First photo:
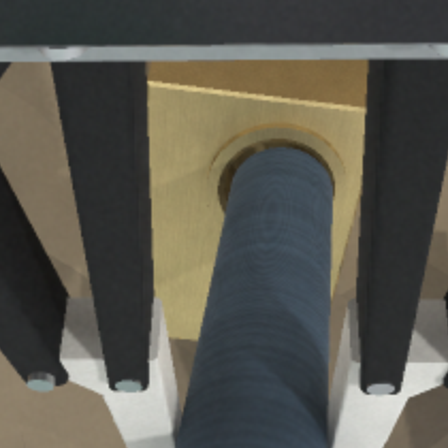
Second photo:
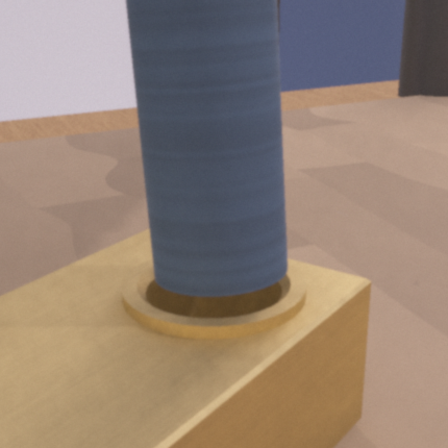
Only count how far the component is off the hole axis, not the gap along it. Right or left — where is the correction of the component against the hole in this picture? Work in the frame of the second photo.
Left
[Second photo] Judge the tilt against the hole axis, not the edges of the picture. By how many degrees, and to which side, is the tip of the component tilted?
3° to the right
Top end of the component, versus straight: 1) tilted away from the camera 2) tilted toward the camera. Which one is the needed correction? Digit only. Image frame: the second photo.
2
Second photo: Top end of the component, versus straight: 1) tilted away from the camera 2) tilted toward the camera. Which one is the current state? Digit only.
1
